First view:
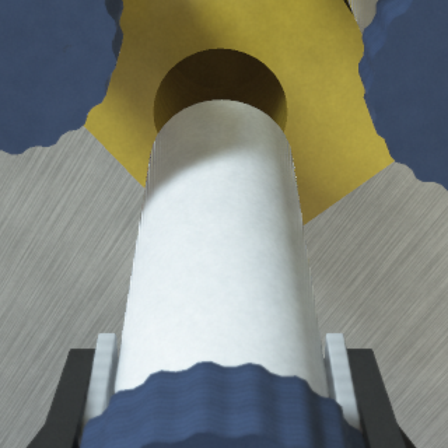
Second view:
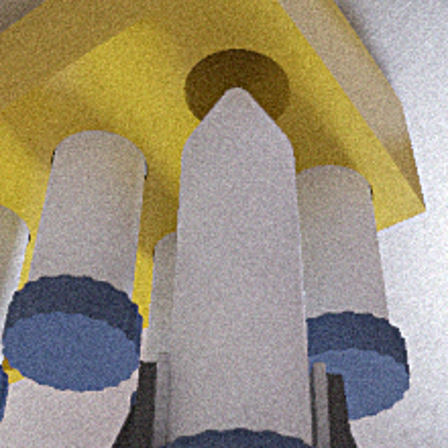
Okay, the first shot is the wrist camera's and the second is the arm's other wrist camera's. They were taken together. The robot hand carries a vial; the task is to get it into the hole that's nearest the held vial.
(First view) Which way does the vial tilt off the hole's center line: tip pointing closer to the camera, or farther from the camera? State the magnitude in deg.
0°
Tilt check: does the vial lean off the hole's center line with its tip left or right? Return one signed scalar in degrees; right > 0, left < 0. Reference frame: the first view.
0
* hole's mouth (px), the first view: (220, 113)
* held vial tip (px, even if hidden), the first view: (221, 118)
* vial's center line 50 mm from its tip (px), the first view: (221, 259)
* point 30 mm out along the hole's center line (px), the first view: (220, 186)
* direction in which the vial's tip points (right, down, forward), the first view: [0.00, -0.50, 0.87]
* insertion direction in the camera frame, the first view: [-0.01, -0.50, 0.87]
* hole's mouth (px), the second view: (237, 92)
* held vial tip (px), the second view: (236, 98)
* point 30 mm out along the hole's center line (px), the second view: (238, 182)
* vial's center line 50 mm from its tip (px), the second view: (238, 264)
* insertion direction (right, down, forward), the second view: [0.06, -0.79, 0.60]
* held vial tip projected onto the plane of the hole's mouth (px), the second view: (236, 92)
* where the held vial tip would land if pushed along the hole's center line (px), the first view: (221, 113)
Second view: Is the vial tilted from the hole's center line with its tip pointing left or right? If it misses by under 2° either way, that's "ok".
ok
